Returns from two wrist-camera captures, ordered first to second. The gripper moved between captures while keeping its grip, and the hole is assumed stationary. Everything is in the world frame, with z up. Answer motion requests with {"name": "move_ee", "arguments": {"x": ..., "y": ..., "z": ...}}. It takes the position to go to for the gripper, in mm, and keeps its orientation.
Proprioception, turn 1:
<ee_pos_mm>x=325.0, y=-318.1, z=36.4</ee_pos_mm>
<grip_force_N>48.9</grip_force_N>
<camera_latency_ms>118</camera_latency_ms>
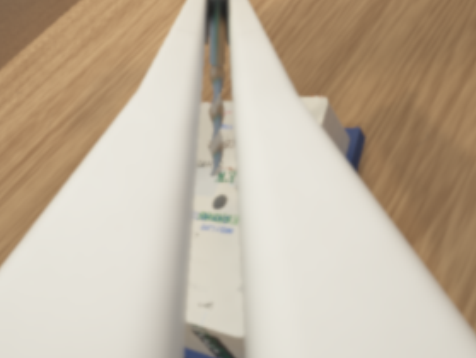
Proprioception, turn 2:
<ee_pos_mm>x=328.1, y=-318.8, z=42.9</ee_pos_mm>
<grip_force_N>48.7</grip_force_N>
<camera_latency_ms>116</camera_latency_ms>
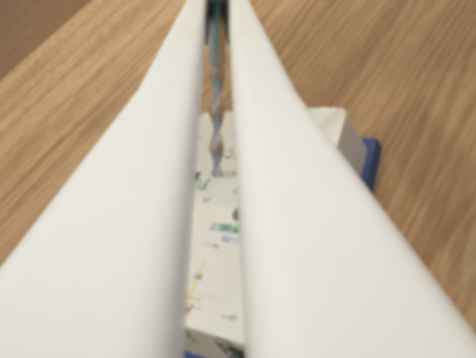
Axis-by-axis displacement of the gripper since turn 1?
x=3.1, y=-0.7, z=6.5

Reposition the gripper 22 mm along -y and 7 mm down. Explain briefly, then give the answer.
Now at x=328.1, y=-318.8, z=42.9
Move by x=0.0, y=-22.0, z=-7.0
x: 328.1 + 0.0 = 328.1
y: -318.8 - 22.0 = -340.8
z: 42.9 - 7.0 = 35.9
So: {"name": "move_ee", "arguments": {"x": 328.1, "y": -340.8, "z": 35.9}}

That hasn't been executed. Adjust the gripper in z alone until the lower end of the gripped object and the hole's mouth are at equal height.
{"name": "move_ee", "arguments": {"x": 328.1, "y": -318.8, "z": 28.1}}
